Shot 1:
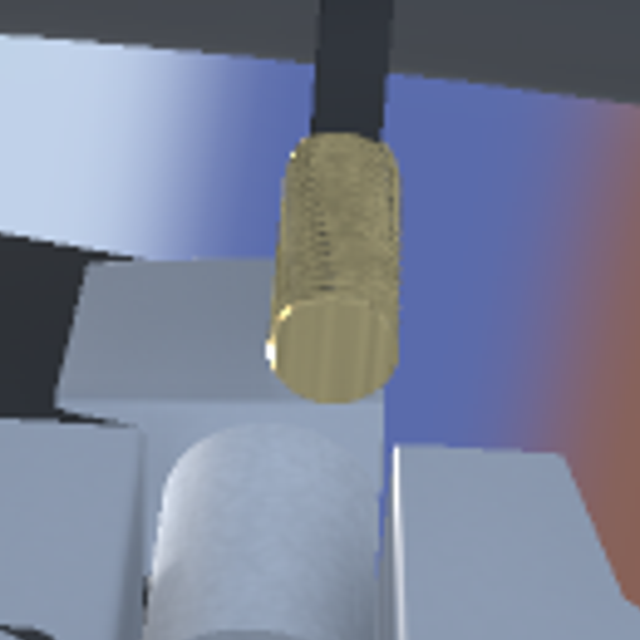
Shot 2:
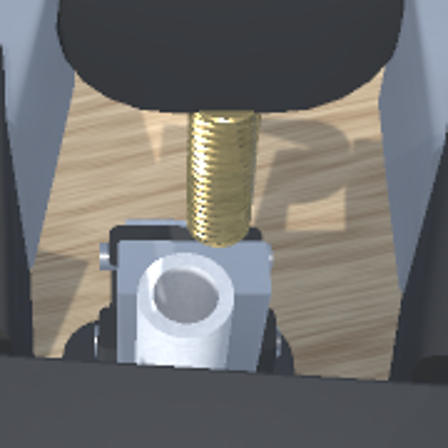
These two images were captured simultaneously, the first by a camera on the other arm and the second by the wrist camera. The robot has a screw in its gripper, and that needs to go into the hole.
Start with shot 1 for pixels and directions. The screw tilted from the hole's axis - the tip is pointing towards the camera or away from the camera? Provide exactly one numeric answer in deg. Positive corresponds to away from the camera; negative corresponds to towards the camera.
-2
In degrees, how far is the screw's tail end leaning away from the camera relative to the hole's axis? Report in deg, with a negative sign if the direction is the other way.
2
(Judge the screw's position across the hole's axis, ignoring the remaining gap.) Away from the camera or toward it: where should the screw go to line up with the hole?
Away from it
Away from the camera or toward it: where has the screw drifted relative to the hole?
Toward it
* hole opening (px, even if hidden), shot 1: (270, 509)
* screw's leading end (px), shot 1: (333, 353)
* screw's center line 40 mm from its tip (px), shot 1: (348, 60)
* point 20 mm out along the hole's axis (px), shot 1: (287, 311)
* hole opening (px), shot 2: (186, 294)
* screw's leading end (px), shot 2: (218, 222)
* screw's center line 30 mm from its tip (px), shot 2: (228, 40)
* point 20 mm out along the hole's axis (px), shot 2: (193, 193)
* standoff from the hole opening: 10.8 mm
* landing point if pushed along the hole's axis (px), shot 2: (212, 273)
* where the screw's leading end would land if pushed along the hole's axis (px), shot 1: (327, 465)
